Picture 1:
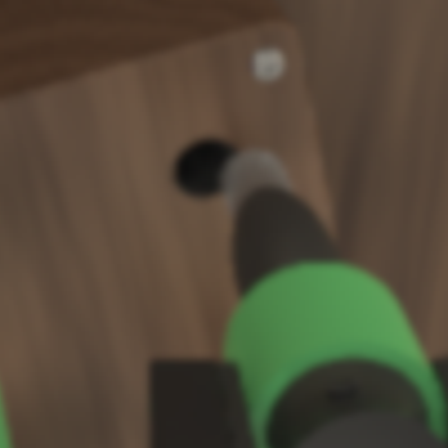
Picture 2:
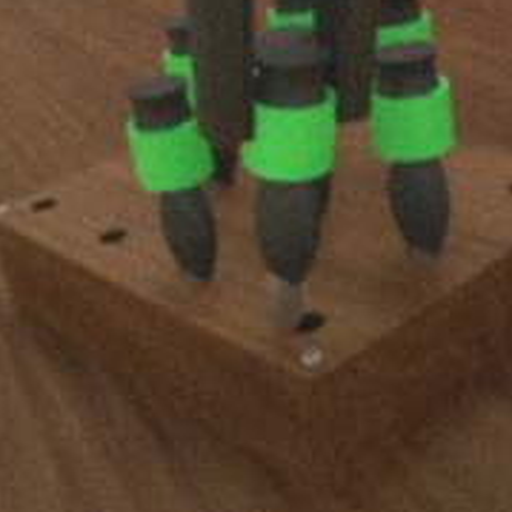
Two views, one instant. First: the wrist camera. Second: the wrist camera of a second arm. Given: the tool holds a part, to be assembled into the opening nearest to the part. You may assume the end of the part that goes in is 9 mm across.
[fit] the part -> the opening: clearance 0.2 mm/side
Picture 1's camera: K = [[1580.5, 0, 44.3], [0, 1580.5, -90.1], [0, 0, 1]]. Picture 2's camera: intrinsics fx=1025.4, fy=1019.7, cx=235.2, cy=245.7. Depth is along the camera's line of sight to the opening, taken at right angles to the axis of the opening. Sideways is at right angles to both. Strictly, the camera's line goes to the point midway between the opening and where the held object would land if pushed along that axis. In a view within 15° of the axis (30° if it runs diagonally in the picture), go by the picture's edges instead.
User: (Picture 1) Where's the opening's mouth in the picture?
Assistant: [206, 168]

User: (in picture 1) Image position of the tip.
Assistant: [248, 167]

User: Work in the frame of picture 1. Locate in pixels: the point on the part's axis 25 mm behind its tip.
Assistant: [280, 252]

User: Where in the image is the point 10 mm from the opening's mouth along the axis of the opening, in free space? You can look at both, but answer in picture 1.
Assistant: [225, 207]

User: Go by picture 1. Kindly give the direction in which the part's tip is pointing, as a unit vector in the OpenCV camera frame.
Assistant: [-0.04, -0.27, 0.96]

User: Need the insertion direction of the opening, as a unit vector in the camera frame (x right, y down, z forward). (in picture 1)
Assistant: [-0.17, -0.37, 0.91]

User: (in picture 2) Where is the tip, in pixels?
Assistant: [285, 328]

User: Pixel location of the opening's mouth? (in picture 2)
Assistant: [306, 322]

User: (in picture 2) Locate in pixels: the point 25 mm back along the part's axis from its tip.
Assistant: [286, 243]

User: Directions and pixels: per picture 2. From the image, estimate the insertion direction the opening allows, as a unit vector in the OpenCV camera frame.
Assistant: [0.17, 0.88, 0.45]

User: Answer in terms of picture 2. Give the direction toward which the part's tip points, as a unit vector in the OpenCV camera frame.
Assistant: [0.01, 0.87, 0.49]

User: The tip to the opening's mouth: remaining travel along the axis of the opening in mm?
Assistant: 1 mm

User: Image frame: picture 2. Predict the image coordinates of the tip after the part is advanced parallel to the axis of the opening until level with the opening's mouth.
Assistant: [285, 331]

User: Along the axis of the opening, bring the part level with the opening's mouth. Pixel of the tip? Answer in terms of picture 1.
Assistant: [247, 165]

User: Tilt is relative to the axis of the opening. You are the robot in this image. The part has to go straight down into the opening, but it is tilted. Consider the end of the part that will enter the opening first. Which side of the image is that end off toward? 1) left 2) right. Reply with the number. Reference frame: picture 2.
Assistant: 1

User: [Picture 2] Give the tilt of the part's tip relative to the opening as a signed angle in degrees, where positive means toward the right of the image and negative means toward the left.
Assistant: -9°

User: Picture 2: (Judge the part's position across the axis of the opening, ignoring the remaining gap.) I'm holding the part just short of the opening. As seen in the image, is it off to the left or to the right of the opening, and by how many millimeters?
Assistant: To the left, 6 mm

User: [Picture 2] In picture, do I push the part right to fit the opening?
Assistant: Yes

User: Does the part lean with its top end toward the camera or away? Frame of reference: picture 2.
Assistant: toward

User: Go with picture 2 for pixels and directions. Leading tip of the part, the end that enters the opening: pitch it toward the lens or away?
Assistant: Toward the lens

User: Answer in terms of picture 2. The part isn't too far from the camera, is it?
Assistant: No, it isn't.

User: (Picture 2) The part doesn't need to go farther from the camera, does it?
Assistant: Yes, it does.

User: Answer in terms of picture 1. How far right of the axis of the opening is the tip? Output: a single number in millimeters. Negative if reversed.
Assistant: 5

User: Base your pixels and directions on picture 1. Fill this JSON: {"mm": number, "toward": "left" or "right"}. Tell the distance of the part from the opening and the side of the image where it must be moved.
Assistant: {"mm": 5, "toward": "left"}

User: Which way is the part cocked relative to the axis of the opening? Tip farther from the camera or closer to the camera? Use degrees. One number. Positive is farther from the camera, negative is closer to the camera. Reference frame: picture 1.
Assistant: 9

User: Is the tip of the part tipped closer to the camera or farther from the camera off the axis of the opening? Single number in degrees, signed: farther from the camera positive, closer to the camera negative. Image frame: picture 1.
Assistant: 9
